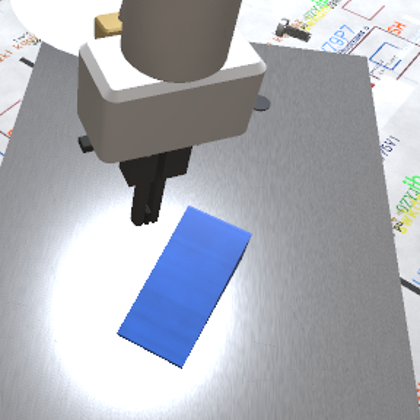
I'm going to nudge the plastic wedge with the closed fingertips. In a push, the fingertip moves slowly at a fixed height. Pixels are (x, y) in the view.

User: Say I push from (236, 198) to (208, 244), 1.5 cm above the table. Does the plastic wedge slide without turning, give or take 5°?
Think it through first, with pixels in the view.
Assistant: In the view, it goes mostly down.
The center of mass is at (192, 272).
The push's line passes through the center of mass.
Pushing down, through the center of mass, slides it with almost no turn.
Answer: Yes.
